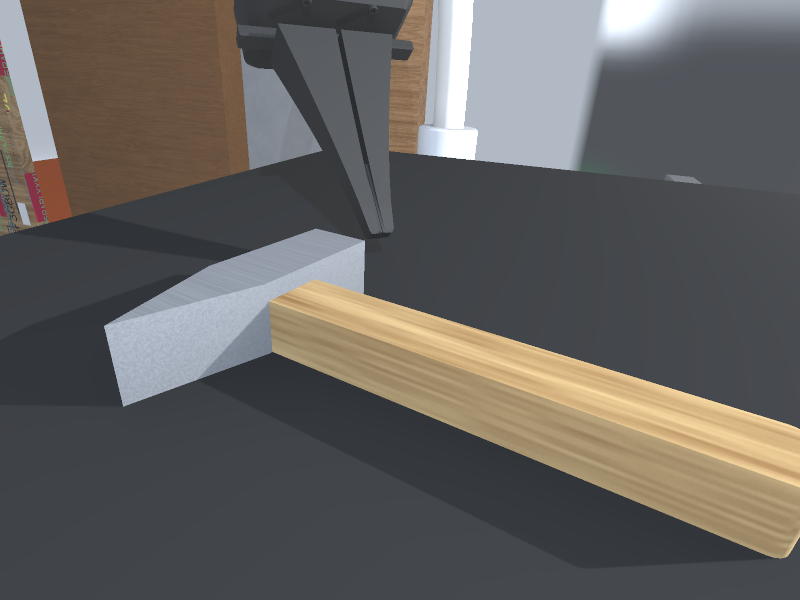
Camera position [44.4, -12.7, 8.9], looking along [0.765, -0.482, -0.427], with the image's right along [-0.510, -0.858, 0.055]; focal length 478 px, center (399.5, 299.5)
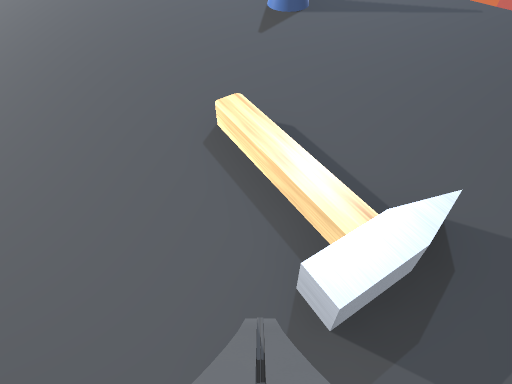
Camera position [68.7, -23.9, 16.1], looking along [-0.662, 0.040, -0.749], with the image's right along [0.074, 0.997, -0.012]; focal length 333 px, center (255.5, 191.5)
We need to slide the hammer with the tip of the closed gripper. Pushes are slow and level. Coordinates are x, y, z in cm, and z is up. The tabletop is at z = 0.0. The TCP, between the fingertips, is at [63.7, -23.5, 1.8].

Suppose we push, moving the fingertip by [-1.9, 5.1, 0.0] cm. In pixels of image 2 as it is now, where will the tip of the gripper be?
[366, 276]

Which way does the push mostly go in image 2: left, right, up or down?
right

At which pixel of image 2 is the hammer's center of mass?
[366, 245]

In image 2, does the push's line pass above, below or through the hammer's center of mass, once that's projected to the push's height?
Below it

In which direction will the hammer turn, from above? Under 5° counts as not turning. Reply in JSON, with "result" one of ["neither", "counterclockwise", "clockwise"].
{"result": "counterclockwise"}

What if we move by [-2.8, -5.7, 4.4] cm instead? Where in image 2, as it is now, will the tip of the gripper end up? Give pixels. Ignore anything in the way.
[100, 219]

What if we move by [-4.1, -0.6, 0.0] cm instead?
[240, 244]

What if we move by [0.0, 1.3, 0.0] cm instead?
[291, 323]
